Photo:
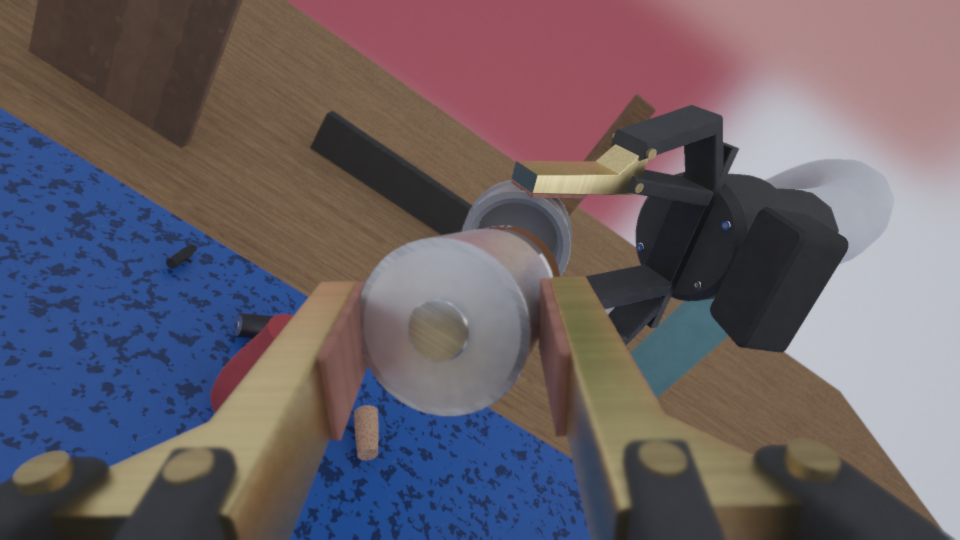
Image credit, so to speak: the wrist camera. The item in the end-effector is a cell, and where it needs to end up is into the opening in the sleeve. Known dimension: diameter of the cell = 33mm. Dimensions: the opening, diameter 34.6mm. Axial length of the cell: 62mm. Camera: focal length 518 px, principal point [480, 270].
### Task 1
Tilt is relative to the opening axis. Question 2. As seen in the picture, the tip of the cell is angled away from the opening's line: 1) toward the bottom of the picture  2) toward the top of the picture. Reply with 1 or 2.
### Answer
1
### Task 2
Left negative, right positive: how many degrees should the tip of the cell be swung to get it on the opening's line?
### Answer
-7°
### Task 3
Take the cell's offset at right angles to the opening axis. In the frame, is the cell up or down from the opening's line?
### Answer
It's up from the line in the frame.
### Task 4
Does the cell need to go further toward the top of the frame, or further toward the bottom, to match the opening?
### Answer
Further toward the bottom
